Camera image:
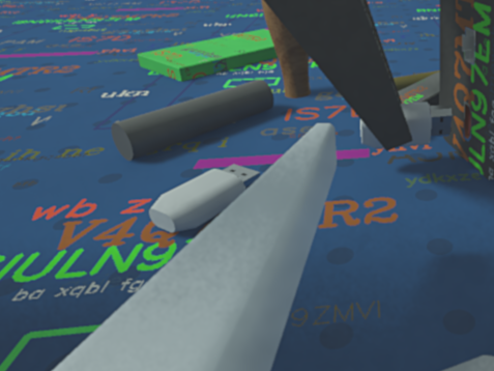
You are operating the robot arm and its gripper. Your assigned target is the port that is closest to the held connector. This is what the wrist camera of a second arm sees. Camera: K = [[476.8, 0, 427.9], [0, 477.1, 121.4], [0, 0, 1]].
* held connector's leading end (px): (450, 121)
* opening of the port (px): (467, 122)
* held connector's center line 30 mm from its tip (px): (376, 127)
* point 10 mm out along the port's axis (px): (445, 126)
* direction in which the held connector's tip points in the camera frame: [0.98, -0.08, 0.19]
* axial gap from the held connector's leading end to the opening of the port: 7.3 mm
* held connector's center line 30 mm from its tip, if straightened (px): (379, 134)
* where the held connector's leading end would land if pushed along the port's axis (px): (466, 118)

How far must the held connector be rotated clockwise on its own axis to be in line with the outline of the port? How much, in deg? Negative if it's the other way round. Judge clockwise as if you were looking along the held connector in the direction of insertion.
-14.7

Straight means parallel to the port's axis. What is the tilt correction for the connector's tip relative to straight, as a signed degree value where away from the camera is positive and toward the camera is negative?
+10.4°

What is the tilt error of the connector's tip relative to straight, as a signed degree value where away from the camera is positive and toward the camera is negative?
-10.4°

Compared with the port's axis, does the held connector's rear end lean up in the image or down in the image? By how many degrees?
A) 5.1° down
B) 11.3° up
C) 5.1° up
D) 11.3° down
C
